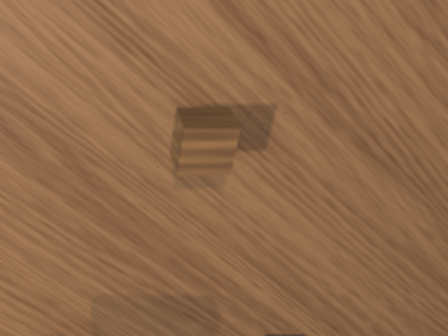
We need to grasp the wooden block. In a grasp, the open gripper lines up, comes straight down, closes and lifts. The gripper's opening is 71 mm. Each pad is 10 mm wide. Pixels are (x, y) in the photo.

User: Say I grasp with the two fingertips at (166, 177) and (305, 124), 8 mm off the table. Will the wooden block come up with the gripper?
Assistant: No.
